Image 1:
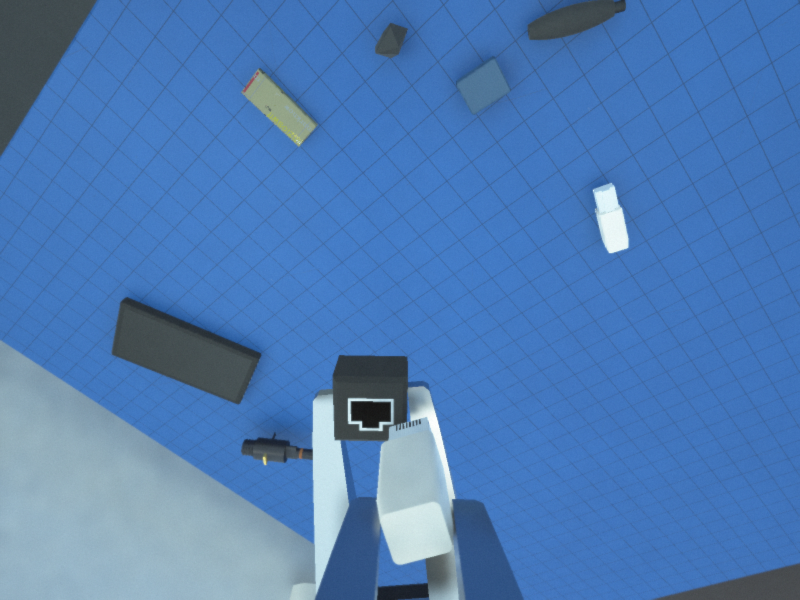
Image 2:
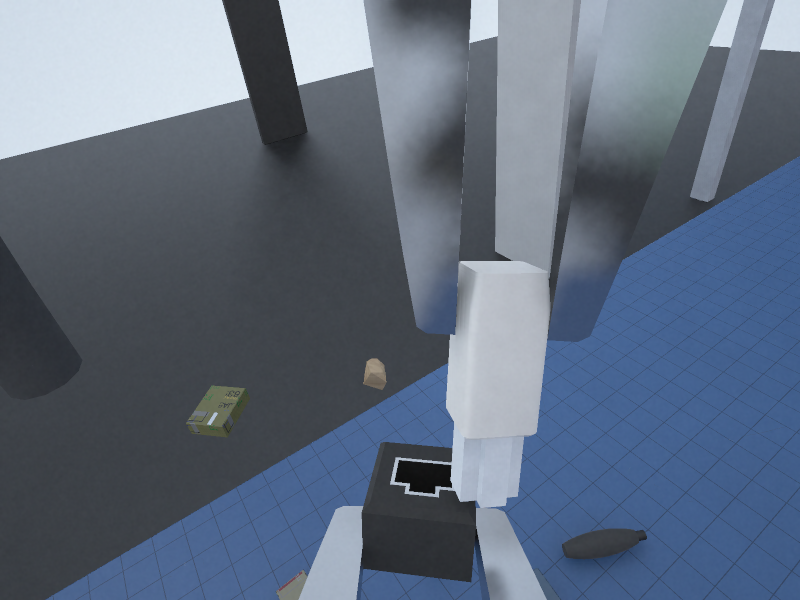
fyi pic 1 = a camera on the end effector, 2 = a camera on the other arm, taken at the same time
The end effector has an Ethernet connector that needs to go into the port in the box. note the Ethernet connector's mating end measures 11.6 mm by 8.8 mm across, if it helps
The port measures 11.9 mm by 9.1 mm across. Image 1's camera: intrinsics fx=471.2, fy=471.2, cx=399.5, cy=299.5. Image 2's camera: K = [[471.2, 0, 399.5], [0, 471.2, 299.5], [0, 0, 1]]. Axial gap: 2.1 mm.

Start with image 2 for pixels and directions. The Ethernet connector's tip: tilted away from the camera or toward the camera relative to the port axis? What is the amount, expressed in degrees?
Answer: toward, 6.4 deg
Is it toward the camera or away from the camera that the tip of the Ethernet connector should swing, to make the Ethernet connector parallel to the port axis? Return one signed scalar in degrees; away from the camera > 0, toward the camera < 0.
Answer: 6.4
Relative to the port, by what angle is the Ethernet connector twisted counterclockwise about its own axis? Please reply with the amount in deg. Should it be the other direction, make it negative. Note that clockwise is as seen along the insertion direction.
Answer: 17.3
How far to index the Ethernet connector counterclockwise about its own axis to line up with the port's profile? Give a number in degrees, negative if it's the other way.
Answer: -17.3
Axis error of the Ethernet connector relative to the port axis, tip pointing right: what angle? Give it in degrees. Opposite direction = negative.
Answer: -0.3
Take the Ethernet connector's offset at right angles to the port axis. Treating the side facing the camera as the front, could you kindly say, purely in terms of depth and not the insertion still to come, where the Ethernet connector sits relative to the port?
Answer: In front of it
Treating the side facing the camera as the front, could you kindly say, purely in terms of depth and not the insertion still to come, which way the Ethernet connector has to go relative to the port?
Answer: Toward the back
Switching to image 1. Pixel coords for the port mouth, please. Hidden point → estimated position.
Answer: x=370, y=411
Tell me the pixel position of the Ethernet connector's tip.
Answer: x=411, y=431
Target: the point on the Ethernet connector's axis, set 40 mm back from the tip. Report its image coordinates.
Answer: x=415, y=518
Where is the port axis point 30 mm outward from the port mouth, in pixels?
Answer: x=362, y=477
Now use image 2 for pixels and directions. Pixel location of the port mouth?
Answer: x=424, y=473
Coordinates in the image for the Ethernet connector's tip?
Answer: x=483, y=489
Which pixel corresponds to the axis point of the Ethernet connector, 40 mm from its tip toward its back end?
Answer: x=499, y=293
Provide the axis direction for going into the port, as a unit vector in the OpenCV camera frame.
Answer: [-0.01, 0.94, 0.35]
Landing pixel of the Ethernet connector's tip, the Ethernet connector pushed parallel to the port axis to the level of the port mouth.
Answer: x=482, y=497
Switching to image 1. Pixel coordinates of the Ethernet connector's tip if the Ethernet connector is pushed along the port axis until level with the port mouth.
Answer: x=411, y=427
